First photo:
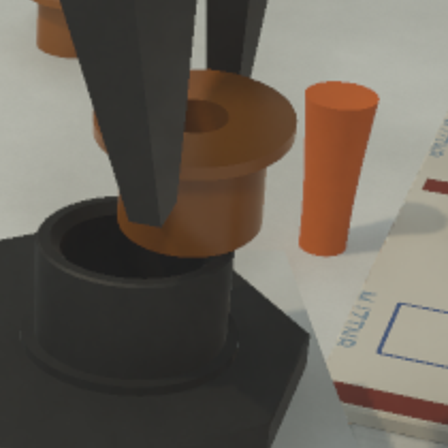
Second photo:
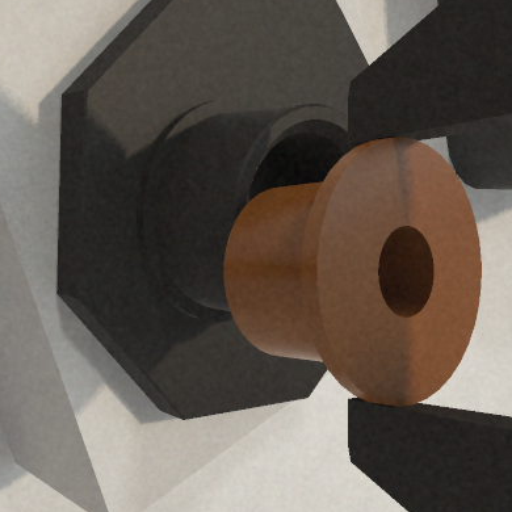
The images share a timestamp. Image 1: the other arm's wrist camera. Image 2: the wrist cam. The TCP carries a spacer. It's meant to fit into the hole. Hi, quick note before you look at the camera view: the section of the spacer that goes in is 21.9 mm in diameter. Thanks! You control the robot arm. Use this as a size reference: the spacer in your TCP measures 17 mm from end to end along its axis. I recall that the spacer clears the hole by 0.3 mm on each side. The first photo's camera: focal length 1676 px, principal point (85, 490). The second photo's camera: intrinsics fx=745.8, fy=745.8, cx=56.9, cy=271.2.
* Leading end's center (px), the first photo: (189, 217)
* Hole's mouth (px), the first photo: (135, 238)
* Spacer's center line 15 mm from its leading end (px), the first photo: (193, 128)
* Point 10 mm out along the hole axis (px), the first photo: (139, 175)
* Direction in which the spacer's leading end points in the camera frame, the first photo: [0.00, 0.76, 0.65]
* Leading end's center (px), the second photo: (285, 271)
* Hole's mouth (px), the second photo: (314, 216)
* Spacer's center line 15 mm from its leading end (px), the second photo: (390, 271)
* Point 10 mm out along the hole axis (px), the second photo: (380, 219)
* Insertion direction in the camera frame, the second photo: [-0.52, -0.10, 0.85]
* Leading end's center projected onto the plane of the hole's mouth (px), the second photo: (278, 270)
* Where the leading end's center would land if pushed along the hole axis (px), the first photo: (189, 225)
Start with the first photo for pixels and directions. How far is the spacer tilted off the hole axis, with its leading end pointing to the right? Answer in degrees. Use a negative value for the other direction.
+2
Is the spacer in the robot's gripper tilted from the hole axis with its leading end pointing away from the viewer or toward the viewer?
Away
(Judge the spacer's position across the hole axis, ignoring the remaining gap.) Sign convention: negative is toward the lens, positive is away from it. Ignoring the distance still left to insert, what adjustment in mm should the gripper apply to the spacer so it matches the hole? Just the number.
-5
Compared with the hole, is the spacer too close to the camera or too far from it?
Too far
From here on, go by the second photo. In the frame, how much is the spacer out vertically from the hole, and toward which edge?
8 mm, toward the bottom edge
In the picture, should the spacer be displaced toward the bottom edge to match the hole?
No
